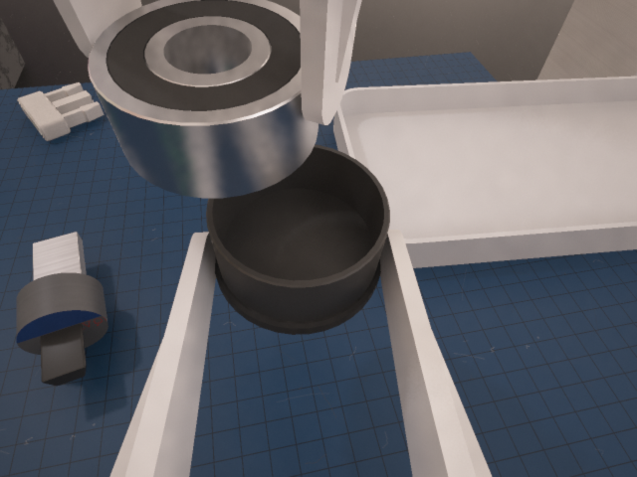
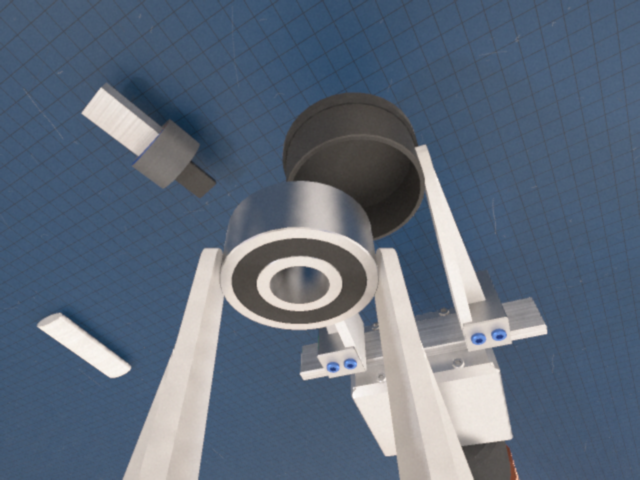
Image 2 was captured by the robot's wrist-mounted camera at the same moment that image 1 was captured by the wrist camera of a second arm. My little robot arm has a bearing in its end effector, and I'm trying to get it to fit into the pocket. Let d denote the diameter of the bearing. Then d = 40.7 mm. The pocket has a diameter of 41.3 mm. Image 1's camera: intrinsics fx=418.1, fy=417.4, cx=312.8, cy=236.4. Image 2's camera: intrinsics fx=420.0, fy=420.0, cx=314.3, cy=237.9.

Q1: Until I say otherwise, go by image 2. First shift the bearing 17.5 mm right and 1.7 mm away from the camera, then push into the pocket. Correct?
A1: Yes. It's already straight, so go ahead.
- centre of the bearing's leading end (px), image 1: (222, 124)
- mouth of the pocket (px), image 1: (299, 205)
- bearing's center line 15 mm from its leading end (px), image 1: (210, 59)
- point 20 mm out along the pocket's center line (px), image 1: (299, 143)
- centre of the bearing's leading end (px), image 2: (299, 238)
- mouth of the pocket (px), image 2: (355, 196)
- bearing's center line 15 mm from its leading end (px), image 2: (299, 279)
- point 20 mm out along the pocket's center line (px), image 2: (361, 240)
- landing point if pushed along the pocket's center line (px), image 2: (299, 196)
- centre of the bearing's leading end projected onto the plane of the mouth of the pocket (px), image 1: (233, 184)
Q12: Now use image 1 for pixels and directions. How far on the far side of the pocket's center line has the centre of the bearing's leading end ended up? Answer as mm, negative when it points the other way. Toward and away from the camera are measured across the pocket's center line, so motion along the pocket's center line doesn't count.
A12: 8.2
